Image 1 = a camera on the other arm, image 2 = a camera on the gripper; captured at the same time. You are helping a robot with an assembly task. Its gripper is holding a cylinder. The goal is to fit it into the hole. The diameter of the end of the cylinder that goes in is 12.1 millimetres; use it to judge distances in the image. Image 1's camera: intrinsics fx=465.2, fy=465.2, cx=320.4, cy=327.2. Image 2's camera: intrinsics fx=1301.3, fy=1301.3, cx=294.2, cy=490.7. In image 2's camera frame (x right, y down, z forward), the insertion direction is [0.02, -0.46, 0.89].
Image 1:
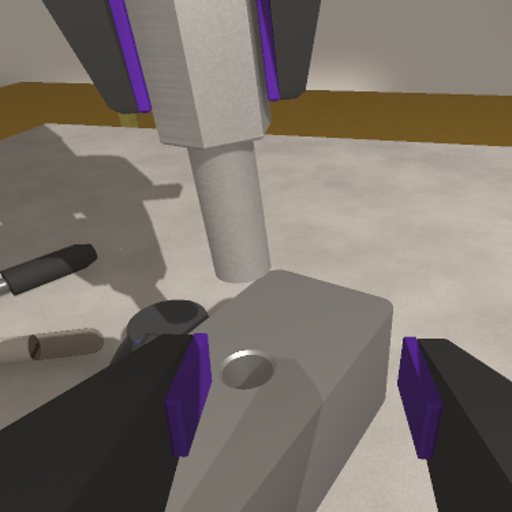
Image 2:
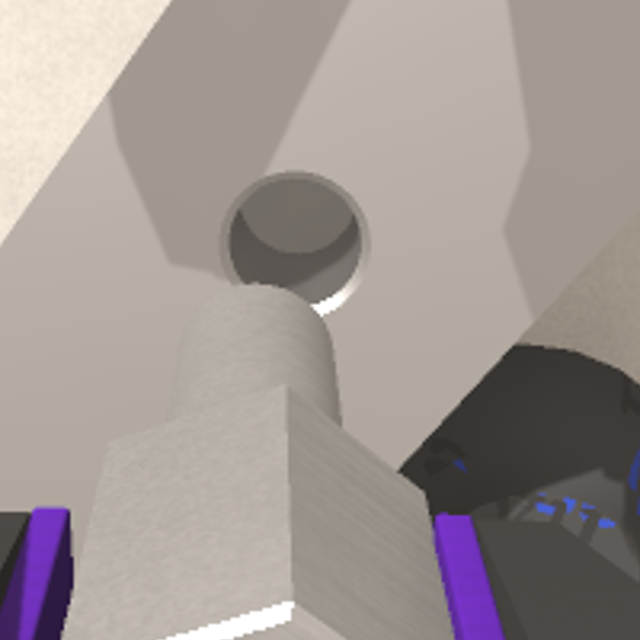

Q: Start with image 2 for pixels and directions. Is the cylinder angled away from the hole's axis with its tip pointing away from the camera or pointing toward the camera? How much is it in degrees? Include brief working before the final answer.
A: Tip at (256, 358)
30 mm back along its center line: (252, 561)
If it were straight, that would be at (233, 552)
The difference has a component of 6.9 px away from the camera
At about 15.16 px/mm, that's 6.9 / 15.16 = 0.5 mm
Its back end leans asin(0.5 / 30) = 1° that way, so its tip points toward the camera
Answer: Toward, 1°

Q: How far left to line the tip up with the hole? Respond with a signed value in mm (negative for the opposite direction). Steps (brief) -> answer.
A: Tip at (256, 358), hole at (294, 247)
Gap along the axis ≈ 28.8 mm
Pushed straight in, it lands at (269, 248)
Its miss has a component of 25.7 px left
Scale that way ≈ 10.32 px/mm
Offset = 25.7 / 10.32 = 2.5 mm
Answer: -2.5

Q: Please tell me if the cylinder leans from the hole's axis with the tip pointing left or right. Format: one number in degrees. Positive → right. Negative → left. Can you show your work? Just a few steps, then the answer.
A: Tip at (256, 358)
30 mm back along its center line: (252, 561)
If it were straight, that would be at (233, 552)
The difference has a component of 19.8 px right
At about 17.56 px/mm, that's 19.8 / 17.56 = 1.1 mm
Its back end leans asin(1.1 / 30) = 2° that way, so its tip points left
Answer: -2

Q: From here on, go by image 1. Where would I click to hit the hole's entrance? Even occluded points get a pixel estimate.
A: (247, 368)

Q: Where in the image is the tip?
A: (243, 268)

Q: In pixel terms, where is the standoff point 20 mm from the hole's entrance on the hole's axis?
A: (236, 303)

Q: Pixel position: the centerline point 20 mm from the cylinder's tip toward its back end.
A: (226, 177)

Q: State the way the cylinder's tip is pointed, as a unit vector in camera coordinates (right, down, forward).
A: [0.06, 0.80, 0.60]

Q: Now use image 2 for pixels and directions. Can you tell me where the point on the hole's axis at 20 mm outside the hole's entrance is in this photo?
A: (290, 317)

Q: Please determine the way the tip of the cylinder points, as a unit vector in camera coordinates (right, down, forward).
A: [-0.02, -0.48, 0.88]

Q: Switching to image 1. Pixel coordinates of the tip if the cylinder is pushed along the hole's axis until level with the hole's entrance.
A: (257, 367)

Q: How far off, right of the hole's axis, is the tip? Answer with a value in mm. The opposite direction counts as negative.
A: 2.5

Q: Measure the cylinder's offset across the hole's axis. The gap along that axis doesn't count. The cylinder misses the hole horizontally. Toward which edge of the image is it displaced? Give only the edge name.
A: right
